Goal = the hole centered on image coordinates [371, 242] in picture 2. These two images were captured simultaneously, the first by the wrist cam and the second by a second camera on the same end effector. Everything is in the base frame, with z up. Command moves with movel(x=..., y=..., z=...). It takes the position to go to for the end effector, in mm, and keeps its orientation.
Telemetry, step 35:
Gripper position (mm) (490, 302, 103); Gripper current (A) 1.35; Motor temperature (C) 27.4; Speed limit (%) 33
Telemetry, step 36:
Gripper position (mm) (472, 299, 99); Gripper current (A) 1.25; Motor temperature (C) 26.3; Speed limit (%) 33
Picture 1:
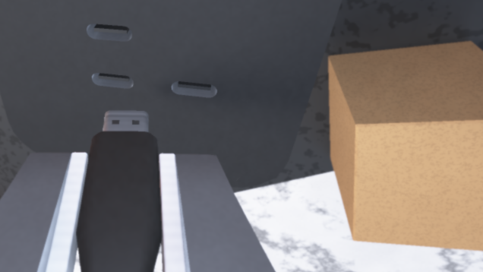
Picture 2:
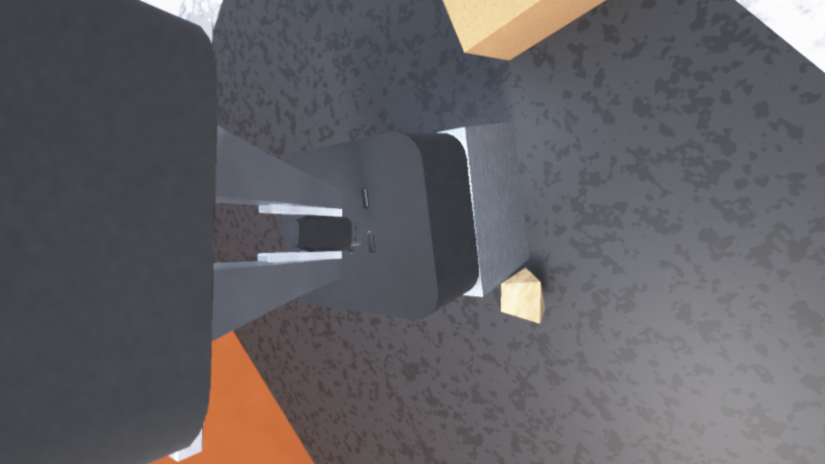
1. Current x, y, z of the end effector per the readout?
(472, 299, 99)
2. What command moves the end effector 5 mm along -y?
movel(x=472, y=294, z=99)
